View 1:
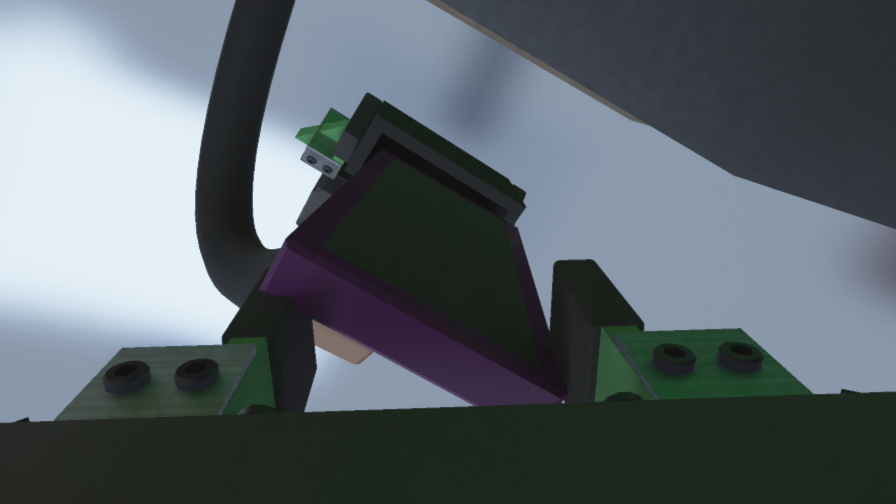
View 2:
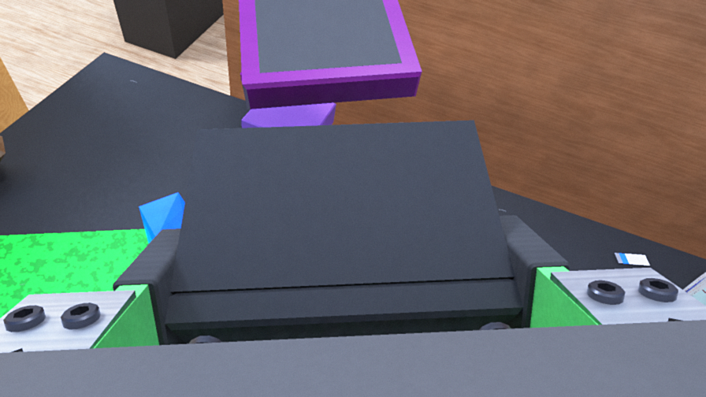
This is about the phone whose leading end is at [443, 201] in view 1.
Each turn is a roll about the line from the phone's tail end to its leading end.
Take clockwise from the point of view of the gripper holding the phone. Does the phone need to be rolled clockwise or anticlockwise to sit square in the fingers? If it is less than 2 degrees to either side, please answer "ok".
anticlockwise
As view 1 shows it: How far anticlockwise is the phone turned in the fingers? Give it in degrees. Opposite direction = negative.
-31
